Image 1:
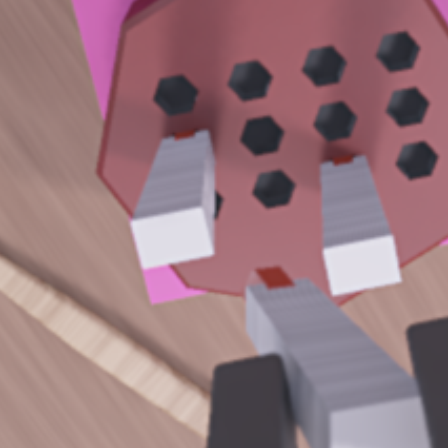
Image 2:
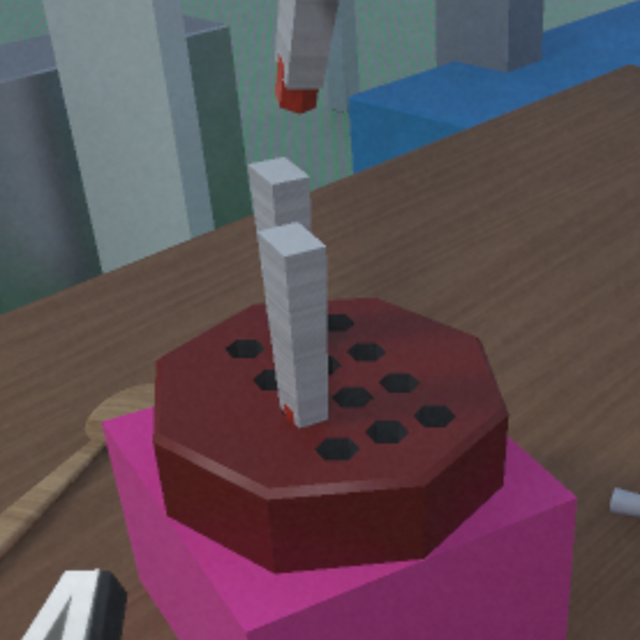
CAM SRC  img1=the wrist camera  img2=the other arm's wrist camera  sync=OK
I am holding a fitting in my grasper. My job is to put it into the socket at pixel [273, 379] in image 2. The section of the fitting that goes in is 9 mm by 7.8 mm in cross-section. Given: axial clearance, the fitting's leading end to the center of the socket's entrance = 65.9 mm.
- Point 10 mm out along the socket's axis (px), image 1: (274, 207)
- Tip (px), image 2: (295, 101)
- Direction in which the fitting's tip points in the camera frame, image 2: [-0.24, 0.57, 0.79]
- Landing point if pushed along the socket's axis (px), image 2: (312, 368)

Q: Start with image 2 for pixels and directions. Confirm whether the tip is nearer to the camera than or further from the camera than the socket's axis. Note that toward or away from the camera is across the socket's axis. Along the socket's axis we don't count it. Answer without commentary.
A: Further

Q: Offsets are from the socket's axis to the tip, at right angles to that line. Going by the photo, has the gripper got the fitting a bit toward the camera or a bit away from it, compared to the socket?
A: A bit away from the camera, 4.0 mm.
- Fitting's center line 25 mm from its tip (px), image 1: (314, 352)
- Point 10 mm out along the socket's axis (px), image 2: (270, 344)

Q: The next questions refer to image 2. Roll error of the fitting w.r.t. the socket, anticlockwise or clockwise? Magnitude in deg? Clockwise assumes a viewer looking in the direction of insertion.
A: Clockwise, 12 degrees

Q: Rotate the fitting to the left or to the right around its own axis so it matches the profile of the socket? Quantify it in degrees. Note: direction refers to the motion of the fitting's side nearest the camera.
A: Right, 12 degrees

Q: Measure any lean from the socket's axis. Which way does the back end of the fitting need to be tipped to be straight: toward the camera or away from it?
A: The back end needs to be tipped away from the camera.

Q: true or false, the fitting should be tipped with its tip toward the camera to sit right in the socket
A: true
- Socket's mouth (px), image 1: (273, 189)
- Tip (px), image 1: (265, 289)
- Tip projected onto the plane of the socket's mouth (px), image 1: (266, 146)
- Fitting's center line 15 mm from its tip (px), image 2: (303, 35)

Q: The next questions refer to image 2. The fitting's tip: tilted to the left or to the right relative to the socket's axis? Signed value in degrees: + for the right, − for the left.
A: -9

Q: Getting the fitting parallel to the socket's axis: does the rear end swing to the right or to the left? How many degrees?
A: Left, 9 degrees

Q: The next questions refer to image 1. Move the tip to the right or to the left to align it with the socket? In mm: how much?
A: Right, 1.7 mm

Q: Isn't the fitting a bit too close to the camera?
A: Yes

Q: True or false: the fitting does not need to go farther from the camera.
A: False
